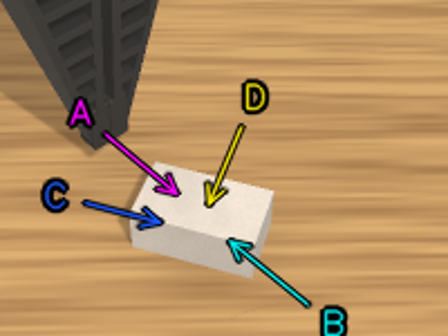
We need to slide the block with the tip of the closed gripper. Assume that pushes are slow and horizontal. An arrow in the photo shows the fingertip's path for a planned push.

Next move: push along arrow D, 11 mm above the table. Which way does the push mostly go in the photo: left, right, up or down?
down

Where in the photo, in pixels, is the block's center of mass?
[202, 219]

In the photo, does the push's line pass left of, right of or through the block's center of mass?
Through it

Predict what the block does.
It slides along with almost no turn.
